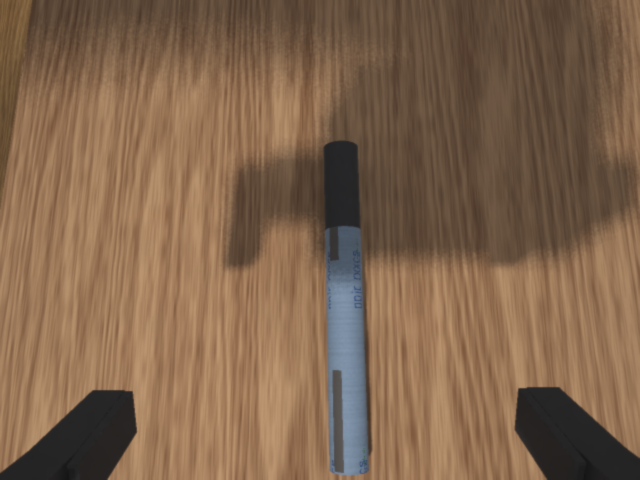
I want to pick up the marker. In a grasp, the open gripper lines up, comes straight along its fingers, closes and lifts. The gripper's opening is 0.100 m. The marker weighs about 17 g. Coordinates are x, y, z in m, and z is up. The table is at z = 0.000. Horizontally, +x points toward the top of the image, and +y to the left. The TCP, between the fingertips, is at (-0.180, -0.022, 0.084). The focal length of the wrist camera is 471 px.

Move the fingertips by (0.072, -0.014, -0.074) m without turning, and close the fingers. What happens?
It's held firmly, and lifts cleanly.

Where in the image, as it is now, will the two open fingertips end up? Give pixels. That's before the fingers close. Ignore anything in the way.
(244, 220) and (466, 218)

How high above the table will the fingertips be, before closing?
0.010 m

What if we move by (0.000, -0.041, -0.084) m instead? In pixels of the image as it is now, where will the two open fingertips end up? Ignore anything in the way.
(304, 384) and (534, 383)

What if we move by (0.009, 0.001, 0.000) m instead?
(136, 374) and (510, 372)
